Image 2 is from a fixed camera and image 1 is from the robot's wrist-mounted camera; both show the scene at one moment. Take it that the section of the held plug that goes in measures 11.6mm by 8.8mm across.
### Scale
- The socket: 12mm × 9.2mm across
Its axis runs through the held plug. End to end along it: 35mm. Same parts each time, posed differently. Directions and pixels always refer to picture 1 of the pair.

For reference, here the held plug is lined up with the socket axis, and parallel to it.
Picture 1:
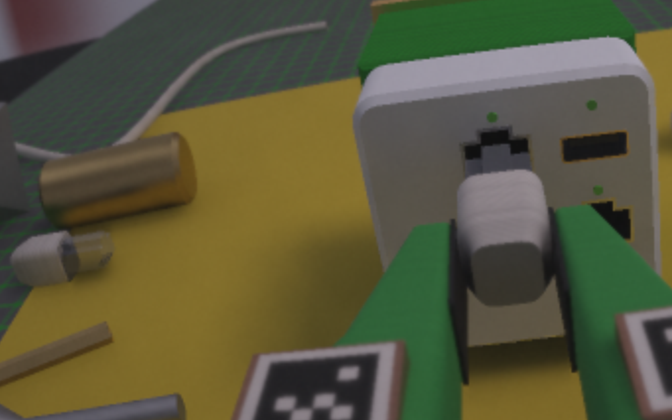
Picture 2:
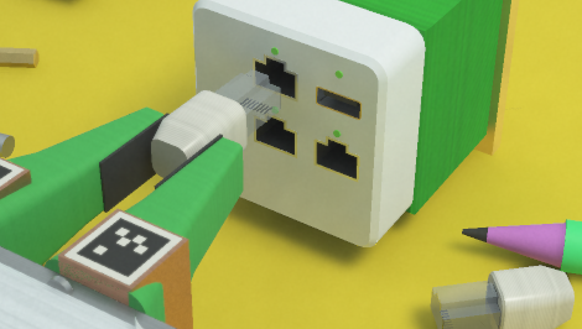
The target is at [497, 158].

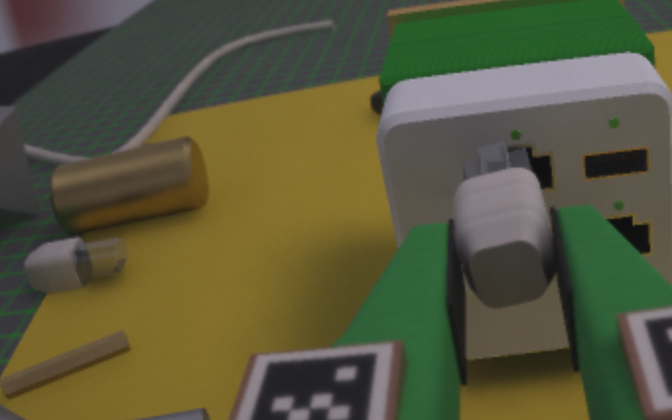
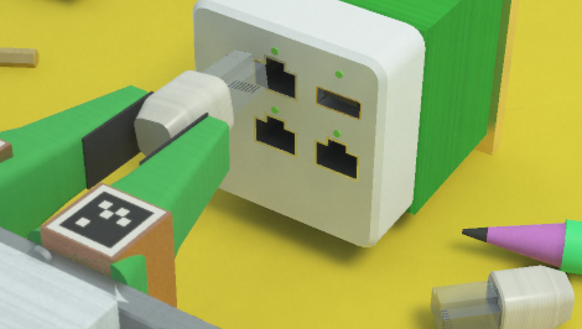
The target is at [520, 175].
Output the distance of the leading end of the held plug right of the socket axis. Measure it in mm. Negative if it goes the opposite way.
-3.9
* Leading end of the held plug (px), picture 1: [498, 170]
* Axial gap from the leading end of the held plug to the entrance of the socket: 6.1 mm

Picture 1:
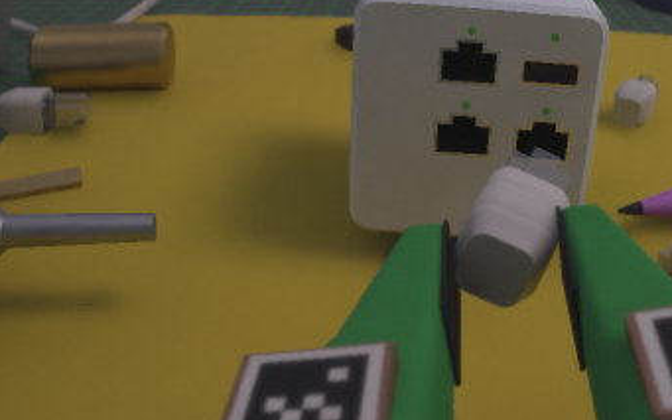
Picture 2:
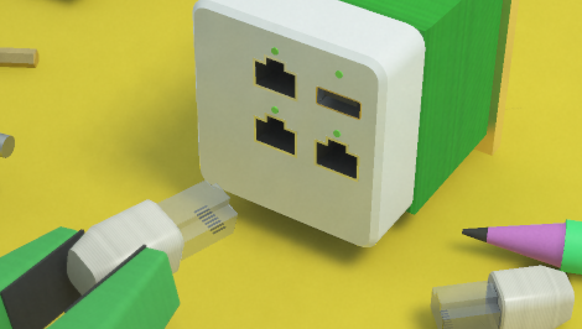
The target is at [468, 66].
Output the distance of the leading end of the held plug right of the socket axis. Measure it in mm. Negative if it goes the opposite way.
11.3
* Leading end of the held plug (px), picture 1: [537, 177]
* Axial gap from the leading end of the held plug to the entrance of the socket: 40.0 mm
